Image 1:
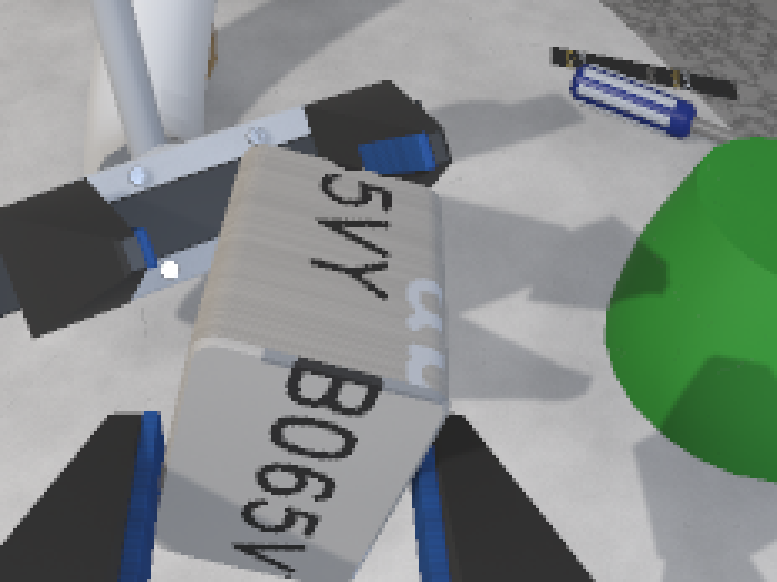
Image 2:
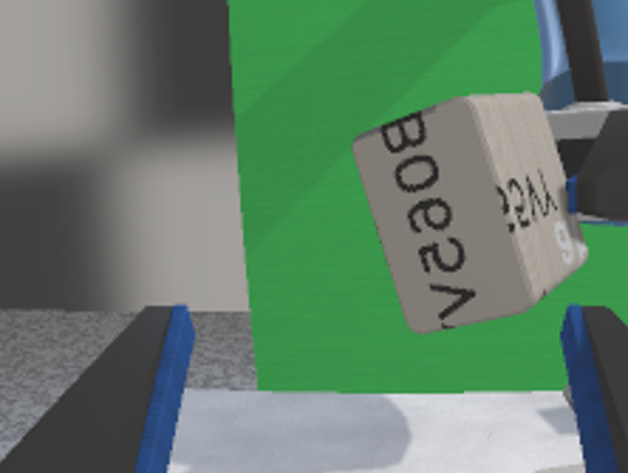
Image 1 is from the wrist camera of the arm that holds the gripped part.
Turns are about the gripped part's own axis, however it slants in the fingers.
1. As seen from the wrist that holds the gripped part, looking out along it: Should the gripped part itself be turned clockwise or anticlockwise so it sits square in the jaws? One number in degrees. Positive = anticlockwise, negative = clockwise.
14
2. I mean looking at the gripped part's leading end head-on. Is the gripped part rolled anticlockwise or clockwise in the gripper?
anticlockwise
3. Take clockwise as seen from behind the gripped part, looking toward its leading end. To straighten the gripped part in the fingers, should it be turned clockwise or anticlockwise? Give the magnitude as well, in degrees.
14° anticlockwise
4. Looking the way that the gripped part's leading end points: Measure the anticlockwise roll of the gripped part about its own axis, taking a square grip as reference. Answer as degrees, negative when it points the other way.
-14
